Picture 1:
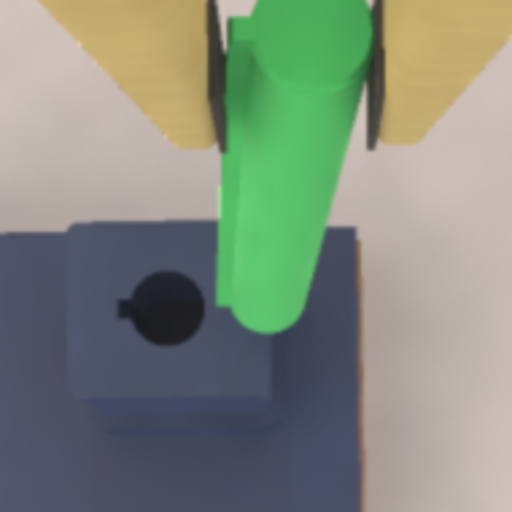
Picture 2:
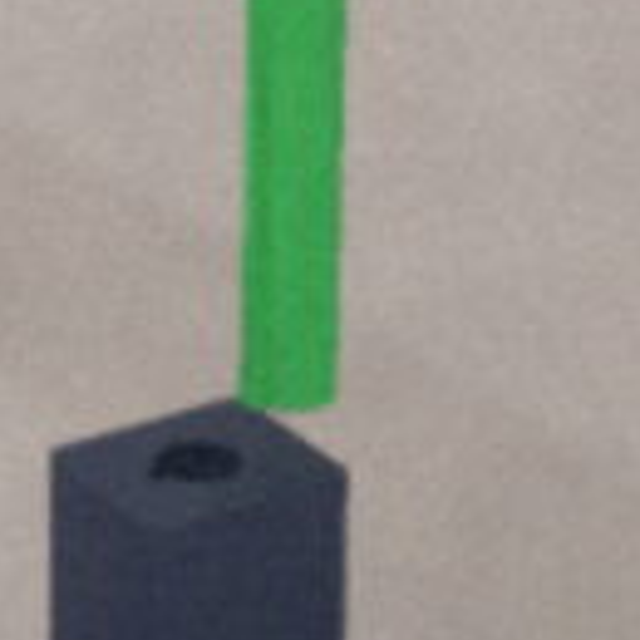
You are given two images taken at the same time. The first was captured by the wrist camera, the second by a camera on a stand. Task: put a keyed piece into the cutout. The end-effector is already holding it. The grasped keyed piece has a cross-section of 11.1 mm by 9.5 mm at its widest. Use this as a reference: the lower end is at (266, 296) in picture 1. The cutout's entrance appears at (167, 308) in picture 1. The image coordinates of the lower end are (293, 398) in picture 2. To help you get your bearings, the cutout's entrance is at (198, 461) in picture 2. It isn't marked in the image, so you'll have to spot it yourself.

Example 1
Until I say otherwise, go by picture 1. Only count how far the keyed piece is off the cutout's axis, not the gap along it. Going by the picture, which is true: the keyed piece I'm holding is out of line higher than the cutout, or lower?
higher

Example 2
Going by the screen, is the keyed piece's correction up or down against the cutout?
The correction is down on the screen.

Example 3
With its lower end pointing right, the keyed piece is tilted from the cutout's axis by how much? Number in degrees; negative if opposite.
-4

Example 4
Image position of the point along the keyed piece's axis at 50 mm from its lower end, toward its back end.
(290, 158)

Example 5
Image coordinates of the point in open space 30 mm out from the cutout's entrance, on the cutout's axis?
(142, 264)

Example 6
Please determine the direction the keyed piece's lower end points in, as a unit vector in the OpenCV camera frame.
[-0.05, 0.09, 0.99]

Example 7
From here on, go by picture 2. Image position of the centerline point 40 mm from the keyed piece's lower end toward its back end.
(301, 47)

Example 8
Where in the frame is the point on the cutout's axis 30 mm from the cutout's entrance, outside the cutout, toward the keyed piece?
(200, 210)

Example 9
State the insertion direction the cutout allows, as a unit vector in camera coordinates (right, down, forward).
[0.01, 0.92, 0.40]

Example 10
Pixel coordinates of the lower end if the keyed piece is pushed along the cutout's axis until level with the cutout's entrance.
(293, 430)

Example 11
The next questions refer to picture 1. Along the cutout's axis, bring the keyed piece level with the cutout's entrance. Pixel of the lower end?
(267, 301)
